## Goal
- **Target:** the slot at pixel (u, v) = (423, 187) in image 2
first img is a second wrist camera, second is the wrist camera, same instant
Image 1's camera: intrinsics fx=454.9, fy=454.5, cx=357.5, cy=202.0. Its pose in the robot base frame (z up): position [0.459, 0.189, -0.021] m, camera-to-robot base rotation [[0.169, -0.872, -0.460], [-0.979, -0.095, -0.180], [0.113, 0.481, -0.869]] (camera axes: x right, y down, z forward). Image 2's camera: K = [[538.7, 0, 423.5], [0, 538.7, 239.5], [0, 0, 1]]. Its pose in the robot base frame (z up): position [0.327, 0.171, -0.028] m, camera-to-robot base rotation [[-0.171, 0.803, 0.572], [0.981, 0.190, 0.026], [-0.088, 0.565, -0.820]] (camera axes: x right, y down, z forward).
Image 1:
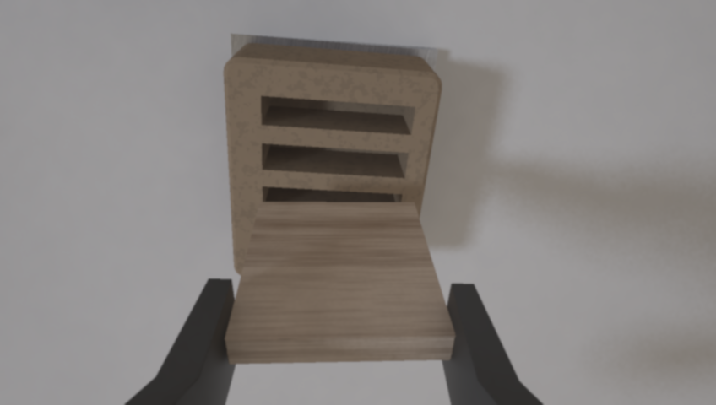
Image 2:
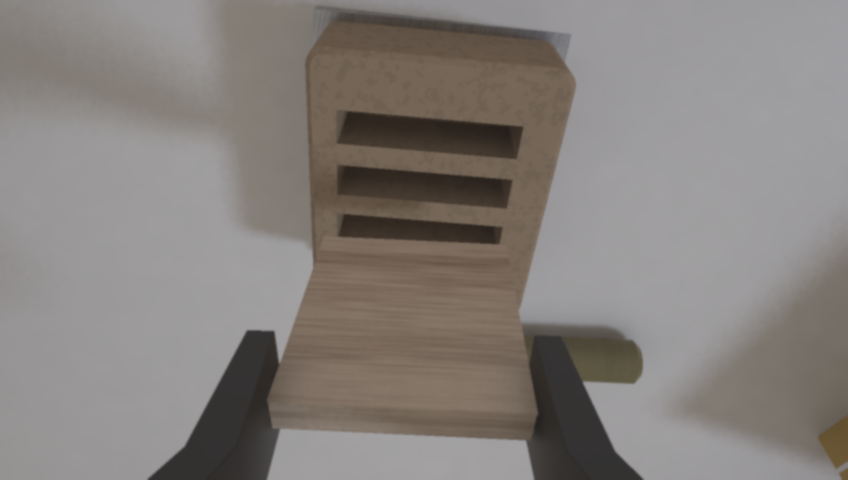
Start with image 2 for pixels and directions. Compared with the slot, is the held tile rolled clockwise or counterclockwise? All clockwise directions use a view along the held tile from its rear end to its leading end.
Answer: Counterclockwise

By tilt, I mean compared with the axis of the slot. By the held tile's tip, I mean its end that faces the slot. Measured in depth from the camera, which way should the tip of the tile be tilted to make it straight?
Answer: Toward the camera

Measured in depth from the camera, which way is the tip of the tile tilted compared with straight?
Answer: Away from the camera

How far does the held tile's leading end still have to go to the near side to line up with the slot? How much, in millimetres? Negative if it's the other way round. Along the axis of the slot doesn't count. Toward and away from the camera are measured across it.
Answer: +7

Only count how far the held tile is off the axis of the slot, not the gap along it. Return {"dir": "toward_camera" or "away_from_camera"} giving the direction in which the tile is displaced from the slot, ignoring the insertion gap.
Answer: {"dir": "away_from_camera"}
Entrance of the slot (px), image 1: [332, 202]
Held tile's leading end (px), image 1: [337, 212]
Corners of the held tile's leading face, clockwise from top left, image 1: [259, 201], [414, 202], [411, 222], [261, 221]
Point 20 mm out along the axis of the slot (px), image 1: [332, 237]
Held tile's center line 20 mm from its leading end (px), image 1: [339, 258]
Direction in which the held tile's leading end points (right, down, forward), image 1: [-0.05, -0.51, 0.86]
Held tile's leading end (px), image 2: [414, 252]
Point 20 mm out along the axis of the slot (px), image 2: [422, 232]
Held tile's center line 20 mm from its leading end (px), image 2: [410, 308]
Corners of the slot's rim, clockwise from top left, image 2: [336, 164], [512, 179], [506, 208], [336, 194]
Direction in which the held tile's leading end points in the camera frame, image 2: [0.03, -0.54, 0.84]
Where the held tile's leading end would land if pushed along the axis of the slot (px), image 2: [417, 210]
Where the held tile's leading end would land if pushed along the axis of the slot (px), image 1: [337, 182]

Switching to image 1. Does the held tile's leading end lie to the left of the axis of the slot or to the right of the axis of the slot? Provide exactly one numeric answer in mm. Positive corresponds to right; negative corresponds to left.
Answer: +2

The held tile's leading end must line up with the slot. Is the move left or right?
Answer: Left
